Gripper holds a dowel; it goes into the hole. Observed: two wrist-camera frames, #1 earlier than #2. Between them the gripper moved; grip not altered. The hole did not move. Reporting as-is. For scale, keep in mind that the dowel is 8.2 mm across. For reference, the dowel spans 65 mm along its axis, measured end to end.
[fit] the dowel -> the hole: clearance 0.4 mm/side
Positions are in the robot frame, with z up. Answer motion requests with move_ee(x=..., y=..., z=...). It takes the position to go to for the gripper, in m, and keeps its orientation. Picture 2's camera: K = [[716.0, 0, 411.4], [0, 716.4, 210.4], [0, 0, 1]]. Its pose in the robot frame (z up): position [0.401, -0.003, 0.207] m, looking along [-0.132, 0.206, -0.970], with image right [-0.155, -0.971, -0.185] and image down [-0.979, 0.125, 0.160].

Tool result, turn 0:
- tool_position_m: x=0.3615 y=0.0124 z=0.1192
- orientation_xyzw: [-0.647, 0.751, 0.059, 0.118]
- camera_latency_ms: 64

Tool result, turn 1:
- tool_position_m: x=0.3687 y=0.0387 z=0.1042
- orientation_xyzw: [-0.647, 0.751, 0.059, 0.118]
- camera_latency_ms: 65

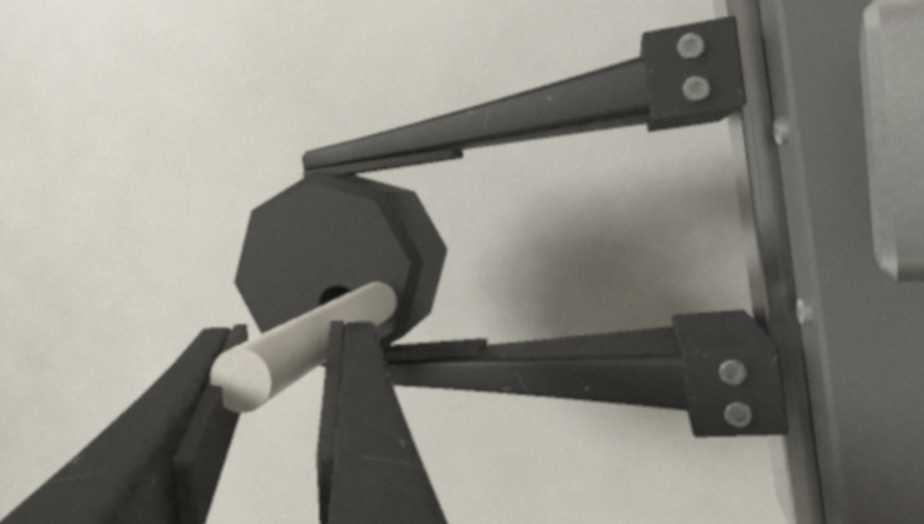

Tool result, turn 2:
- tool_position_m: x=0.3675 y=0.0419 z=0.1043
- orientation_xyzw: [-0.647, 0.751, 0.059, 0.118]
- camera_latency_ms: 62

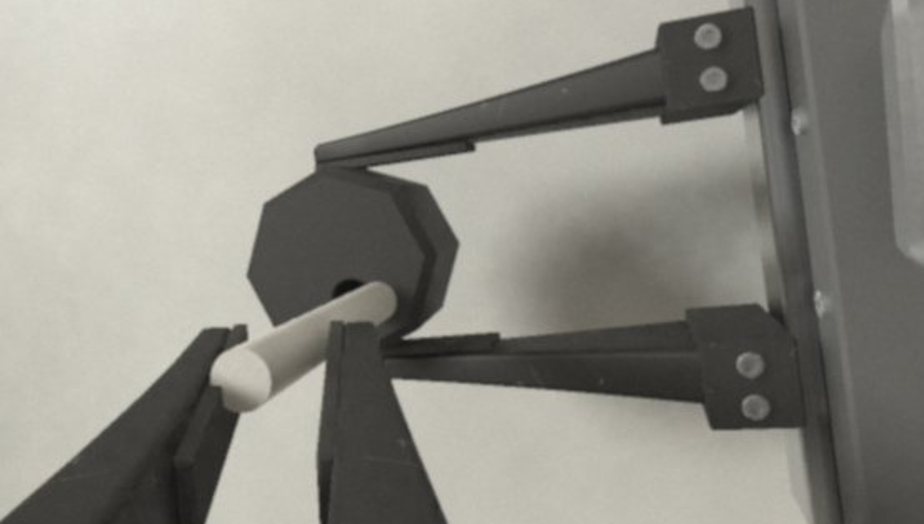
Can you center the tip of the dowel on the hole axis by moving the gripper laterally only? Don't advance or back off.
move_ee(x=0.3683, y=0.0477, z=0.1041)
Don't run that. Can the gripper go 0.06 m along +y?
move_ee(x=0.3675, y=0.1019, z=0.1043)
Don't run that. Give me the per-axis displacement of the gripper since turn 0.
x=0.0060 y=0.0295 z=-0.0149
